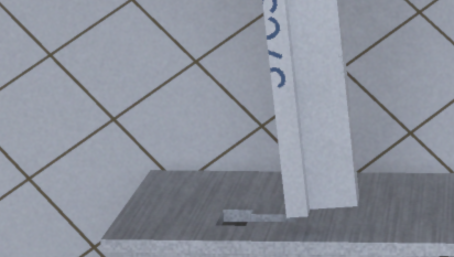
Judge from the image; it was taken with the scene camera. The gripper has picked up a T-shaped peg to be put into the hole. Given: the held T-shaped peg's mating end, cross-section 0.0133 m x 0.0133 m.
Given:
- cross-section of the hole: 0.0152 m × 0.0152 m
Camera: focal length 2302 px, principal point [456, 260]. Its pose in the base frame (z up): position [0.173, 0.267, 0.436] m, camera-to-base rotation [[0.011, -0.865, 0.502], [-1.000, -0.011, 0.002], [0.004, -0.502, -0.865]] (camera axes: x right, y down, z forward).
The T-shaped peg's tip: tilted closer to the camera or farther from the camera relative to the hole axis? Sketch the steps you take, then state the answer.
If it were straight, the T-shaped peg would be seen about 78° from end-on
It's seen about 71° from end-on
Its back end leans 78 - 71 = 7° closer to the camera, so its tip points farther from the camera
Answer: Farther
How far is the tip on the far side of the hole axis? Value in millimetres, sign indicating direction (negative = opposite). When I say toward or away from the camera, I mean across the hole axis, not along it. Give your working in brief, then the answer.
Tip at [324, 203], hole at [257, 217]
Gap along the axis ≈ 4.2 mm
Pushed straight in, it lands at [324, 225]
Its miss has a component of 7.7 px closer to the camera
Scale that way ≈ 1.07 px/mm
Offset = 7.7 / 1.07 = 7.2 mm
Answer: -7.2
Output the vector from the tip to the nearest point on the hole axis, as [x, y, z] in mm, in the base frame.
[4.2, 13.4, -4.5]
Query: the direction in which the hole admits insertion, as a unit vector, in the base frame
[-0.73, 0.00, -0.68]
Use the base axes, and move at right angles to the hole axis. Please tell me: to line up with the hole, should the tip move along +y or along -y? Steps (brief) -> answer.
Move right ≈ -12.9 mm, along [0.05, -1.00, -0.06]
Move farther from the camera ≈ 7.2 mm, along [0.68, 0.08, -0.73]
y: -12.9 × -1.0 + 7.2 × 0.08 = 13.5 mm
Answer: +y
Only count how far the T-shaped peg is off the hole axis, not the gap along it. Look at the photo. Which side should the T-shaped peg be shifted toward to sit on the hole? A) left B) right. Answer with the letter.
A
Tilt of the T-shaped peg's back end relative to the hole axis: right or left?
Left
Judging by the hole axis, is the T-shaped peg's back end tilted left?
Yes
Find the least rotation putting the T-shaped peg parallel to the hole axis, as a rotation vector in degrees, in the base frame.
[3, 8, -4]
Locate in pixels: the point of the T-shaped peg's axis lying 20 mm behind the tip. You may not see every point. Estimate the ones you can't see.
[313, 105]
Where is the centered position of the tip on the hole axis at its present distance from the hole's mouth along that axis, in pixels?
[257, 196]
